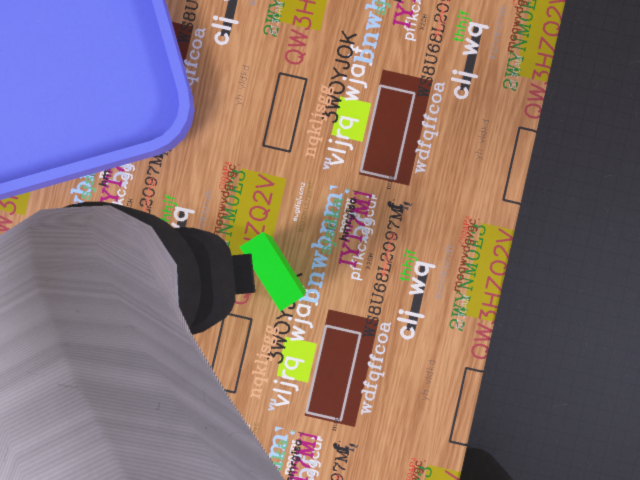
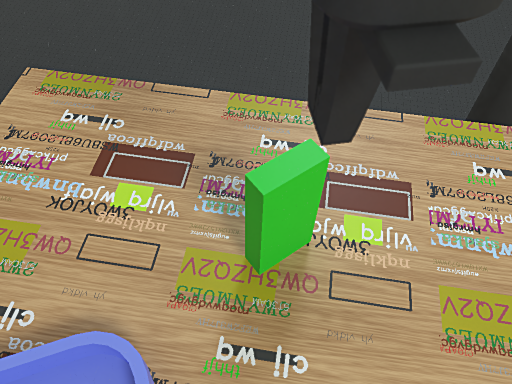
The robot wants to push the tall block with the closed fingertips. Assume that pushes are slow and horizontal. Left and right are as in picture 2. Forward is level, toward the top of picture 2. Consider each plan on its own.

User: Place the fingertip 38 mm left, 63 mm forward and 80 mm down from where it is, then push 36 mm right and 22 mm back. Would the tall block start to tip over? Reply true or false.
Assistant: true

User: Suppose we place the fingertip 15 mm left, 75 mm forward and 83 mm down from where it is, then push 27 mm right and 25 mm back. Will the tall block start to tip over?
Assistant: Yes
